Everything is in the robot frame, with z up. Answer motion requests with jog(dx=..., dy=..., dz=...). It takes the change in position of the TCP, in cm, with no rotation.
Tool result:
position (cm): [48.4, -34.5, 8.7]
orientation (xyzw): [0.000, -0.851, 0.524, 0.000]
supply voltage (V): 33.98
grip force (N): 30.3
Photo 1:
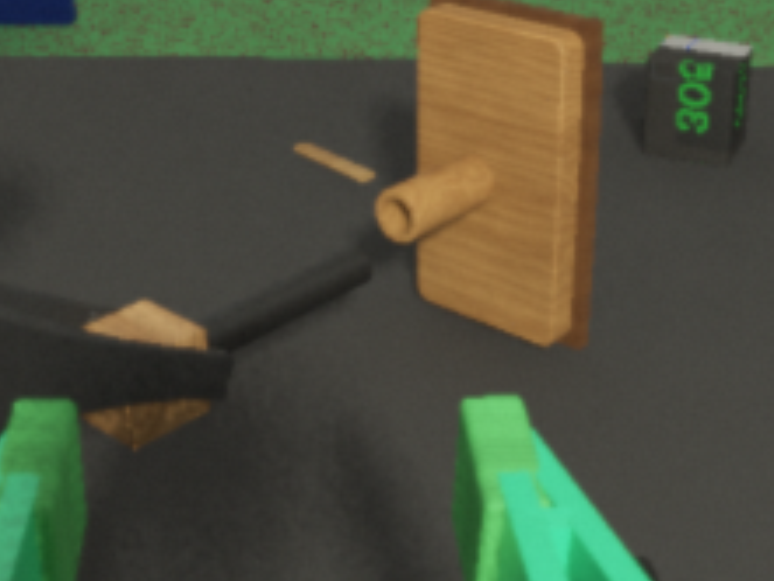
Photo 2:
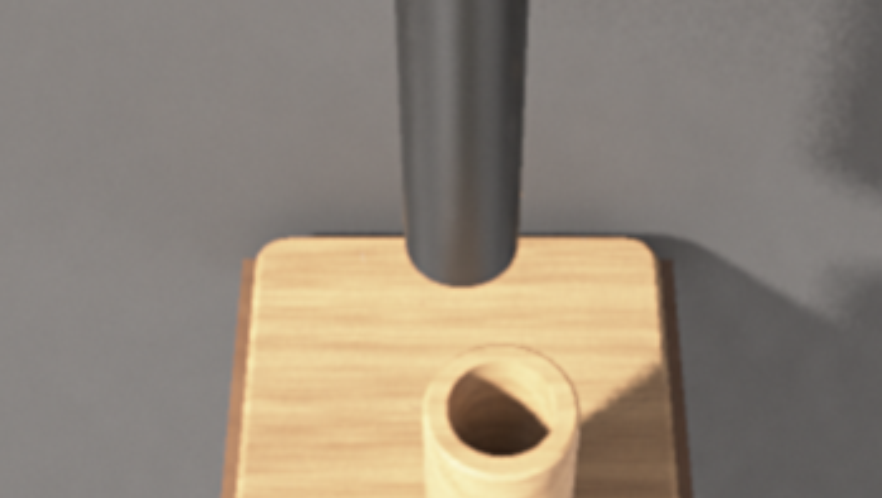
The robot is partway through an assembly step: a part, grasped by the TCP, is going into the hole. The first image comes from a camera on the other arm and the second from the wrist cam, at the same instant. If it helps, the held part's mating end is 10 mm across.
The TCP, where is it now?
[48.4, -34.5, 8.7]
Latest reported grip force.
30.3 N
